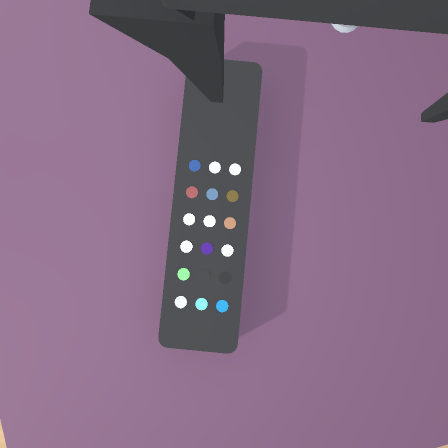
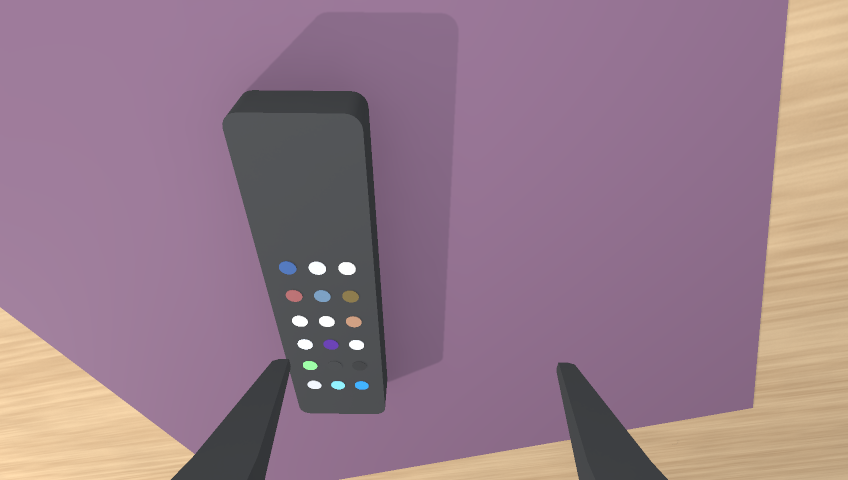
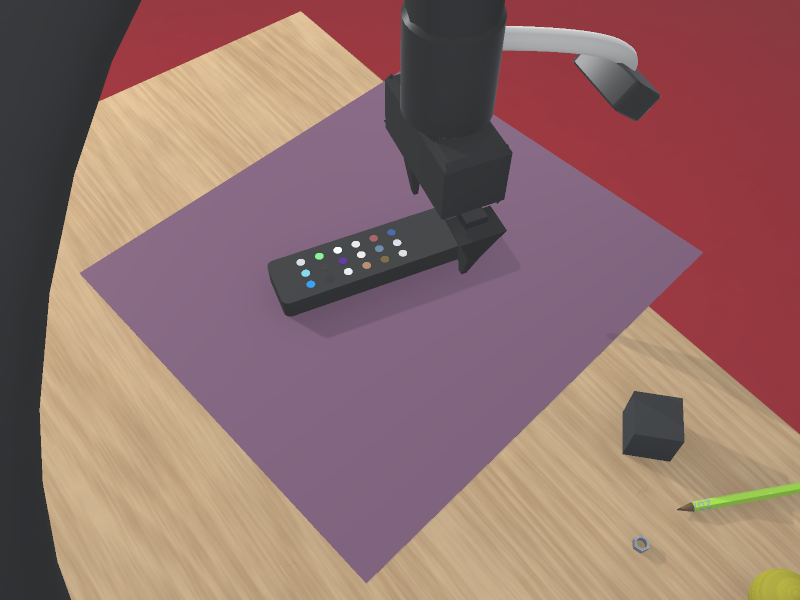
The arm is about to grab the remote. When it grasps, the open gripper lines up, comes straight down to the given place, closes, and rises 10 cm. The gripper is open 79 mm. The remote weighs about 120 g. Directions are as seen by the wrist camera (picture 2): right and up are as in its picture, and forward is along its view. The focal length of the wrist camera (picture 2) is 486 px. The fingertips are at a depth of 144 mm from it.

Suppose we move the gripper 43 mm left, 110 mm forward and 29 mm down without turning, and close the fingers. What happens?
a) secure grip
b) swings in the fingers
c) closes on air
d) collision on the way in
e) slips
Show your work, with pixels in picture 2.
Open fingertips: (265, 364) and (417, 366)
Their height above the table: 8 mm
Way in: clear.
The fingers overlap it by 11 mm from their tips.
Width at the pads: 45 mm
Once gripped, the pads press on it head-on.
Weight: about 120 g
Center of mass: (327, 287), 58 mm horizontally from the middle of where it's gripped
The pads can hold that.
Answer: a
